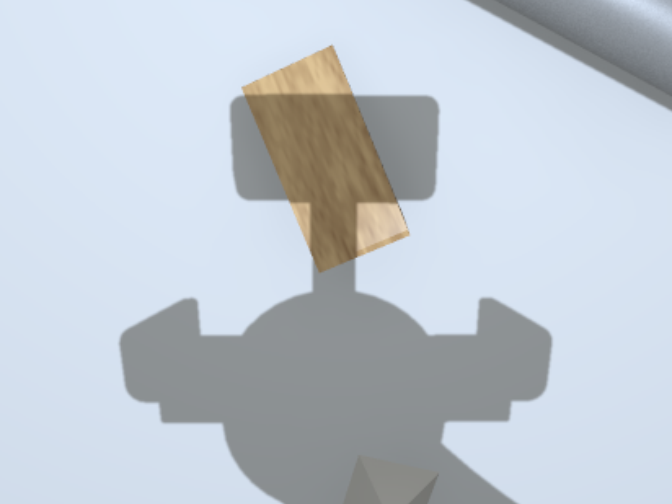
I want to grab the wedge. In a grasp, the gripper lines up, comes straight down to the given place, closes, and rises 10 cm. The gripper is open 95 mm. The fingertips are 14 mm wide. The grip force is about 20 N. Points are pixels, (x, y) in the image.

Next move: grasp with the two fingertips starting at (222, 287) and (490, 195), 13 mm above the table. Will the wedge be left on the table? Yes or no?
No
